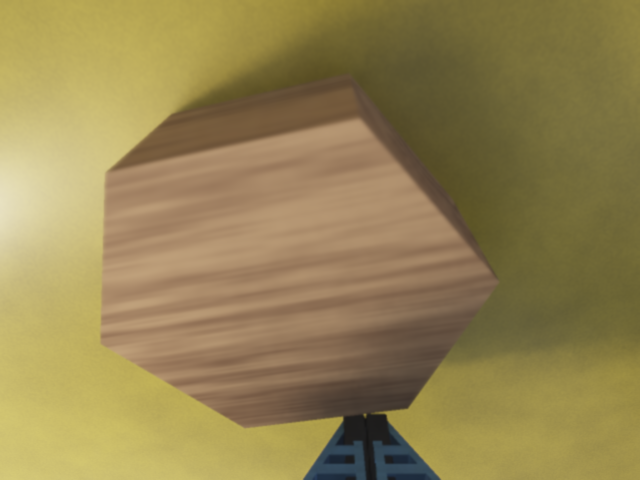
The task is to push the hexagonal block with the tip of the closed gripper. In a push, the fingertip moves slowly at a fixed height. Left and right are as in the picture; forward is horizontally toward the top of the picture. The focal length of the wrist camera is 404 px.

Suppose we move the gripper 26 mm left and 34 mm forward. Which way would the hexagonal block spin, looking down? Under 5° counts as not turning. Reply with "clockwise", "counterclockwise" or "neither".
clockwise

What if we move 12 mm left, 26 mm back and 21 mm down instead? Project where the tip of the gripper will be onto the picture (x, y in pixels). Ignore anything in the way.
[322, 417]
